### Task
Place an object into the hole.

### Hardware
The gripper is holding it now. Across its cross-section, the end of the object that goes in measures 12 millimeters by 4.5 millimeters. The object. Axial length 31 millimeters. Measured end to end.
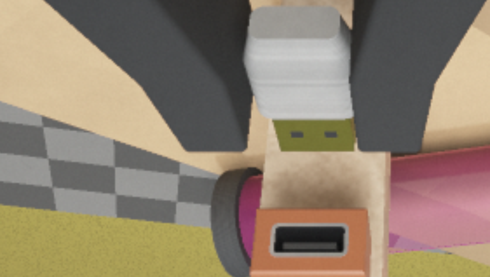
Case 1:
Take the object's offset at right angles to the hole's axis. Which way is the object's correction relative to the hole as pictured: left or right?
Left
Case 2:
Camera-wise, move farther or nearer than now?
Nearer
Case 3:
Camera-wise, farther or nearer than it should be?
Farther
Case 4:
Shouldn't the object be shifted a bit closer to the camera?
Yes
